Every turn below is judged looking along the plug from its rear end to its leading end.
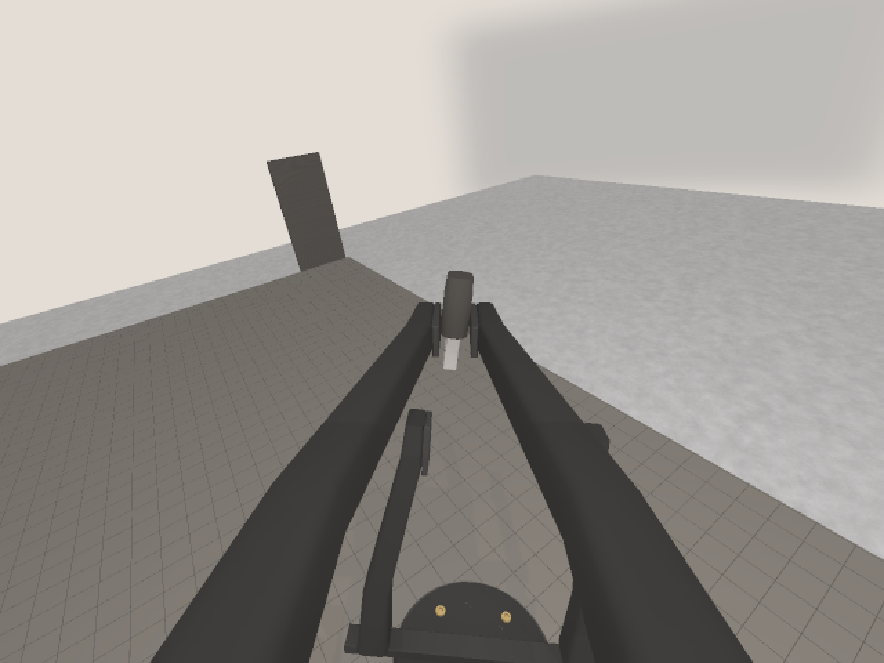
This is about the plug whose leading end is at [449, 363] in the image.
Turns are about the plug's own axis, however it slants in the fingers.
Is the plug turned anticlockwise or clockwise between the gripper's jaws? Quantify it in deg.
0 degrees
